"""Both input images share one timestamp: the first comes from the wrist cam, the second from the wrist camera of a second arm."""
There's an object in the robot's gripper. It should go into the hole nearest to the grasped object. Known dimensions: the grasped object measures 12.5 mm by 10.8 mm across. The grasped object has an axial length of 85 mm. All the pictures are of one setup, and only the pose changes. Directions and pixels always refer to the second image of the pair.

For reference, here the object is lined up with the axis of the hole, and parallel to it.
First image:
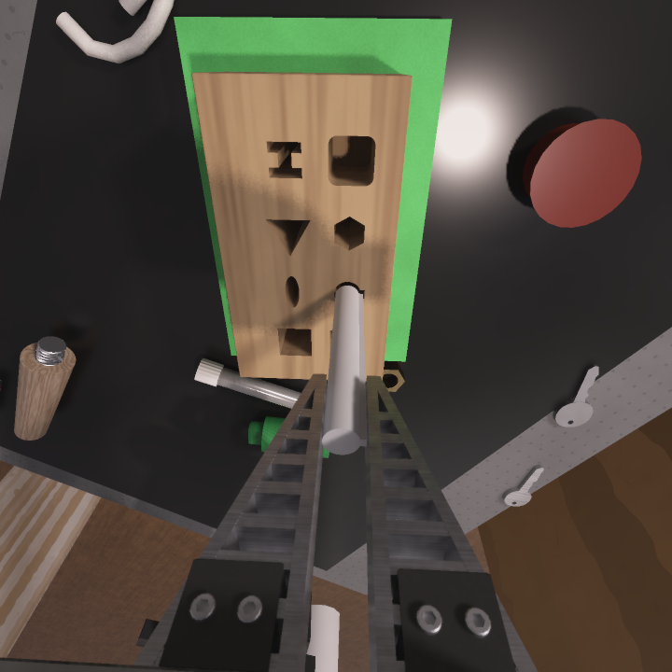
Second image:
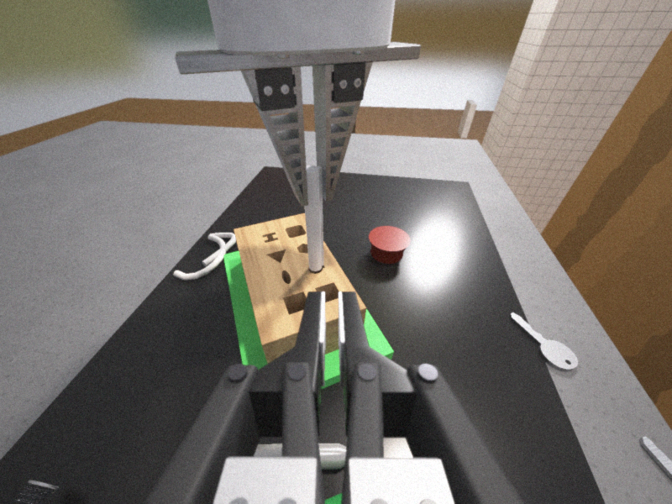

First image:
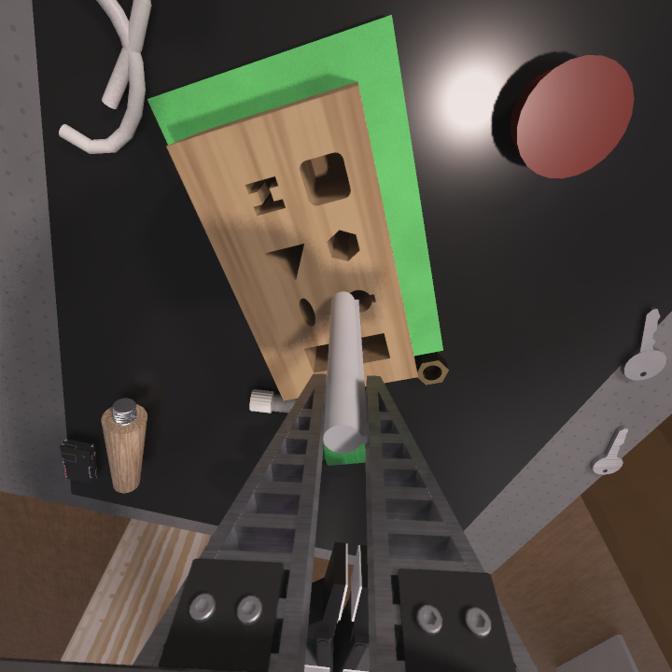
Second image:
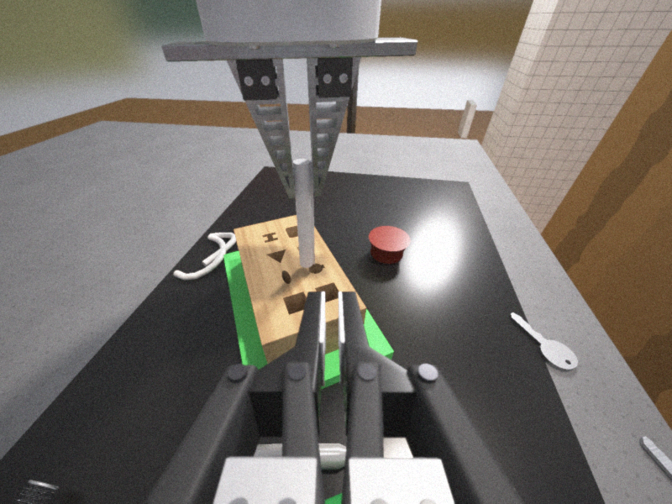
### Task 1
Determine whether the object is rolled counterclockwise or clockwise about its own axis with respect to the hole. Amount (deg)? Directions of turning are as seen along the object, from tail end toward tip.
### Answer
Clockwise, 16°
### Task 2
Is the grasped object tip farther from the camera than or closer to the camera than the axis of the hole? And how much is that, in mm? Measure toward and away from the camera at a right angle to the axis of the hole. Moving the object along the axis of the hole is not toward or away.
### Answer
Farther, 1.9 mm
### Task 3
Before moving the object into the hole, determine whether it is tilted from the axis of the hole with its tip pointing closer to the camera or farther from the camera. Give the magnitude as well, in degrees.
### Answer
Closer, 3°

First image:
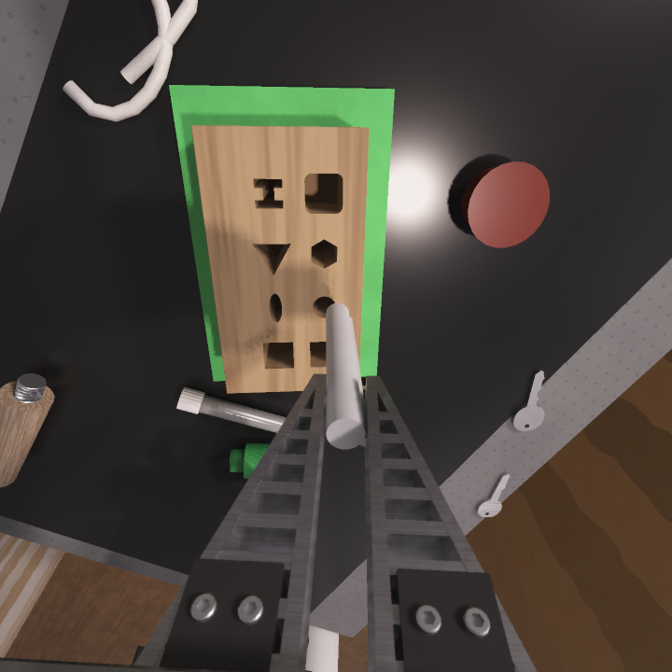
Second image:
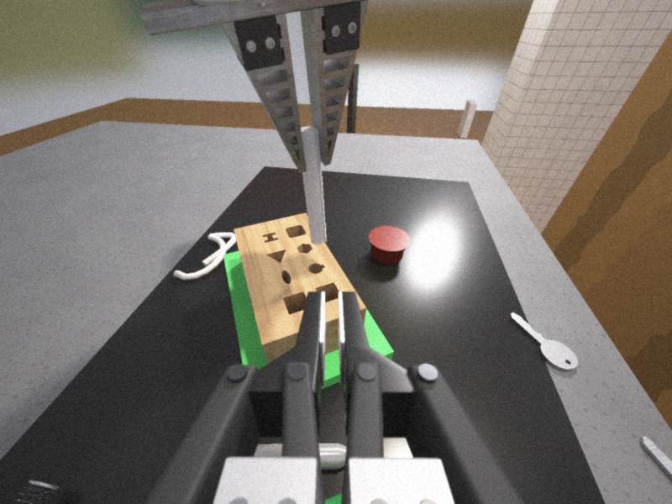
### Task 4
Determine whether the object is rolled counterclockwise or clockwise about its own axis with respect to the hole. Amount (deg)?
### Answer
Clockwise, 29°
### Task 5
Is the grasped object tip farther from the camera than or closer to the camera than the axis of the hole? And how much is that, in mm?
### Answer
Farther, 7.7 mm
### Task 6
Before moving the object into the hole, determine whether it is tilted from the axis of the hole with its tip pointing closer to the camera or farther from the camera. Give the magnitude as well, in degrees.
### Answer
Farther, 1°

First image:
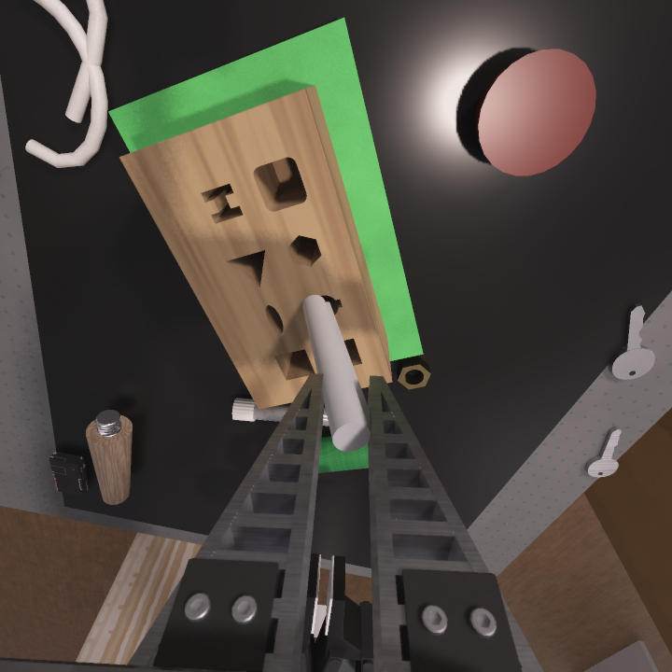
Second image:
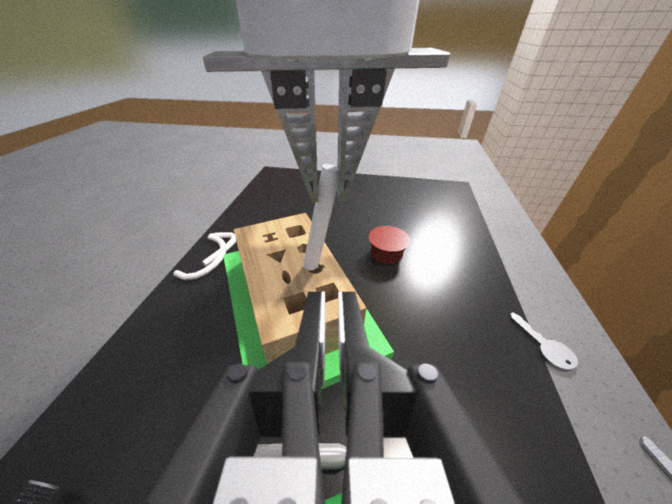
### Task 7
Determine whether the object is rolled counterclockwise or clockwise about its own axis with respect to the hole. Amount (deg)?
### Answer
Clockwise, 18°
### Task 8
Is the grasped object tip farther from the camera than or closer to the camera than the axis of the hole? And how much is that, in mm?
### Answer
Farther, 1.6 mm
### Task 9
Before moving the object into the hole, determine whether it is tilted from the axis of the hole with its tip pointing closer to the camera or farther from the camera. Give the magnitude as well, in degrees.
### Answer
Closer, 3°
